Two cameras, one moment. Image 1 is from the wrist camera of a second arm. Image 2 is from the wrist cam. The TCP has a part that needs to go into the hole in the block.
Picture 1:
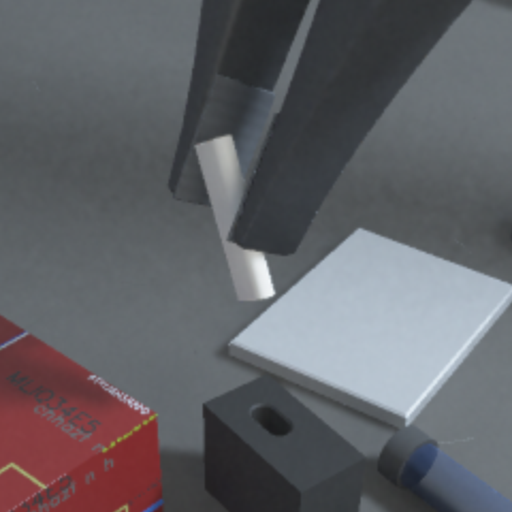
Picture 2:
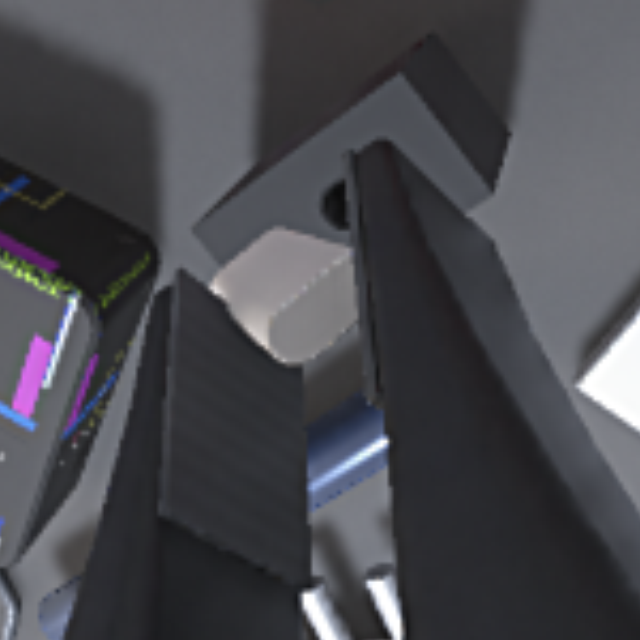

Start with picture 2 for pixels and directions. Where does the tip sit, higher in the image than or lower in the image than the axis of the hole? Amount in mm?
higher, 3 mm
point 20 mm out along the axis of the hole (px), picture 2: [317, 264]
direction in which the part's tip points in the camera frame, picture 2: [-0.19, -0.11, 0.98]
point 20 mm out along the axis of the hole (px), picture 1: [274, 337]
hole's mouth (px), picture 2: [362, 194]
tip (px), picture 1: [256, 298]
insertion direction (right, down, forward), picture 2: [0.27, -0.40, 0.88]

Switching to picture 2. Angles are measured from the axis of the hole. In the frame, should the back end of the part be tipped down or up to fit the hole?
down

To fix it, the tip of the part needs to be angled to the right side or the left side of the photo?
It needs to be angled to the right side.
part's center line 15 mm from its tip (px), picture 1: [232, 211]
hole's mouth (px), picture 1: [271, 419]
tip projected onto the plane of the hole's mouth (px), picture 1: [253, 427]
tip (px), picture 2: [256, 269]
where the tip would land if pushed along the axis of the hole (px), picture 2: [338, 161]
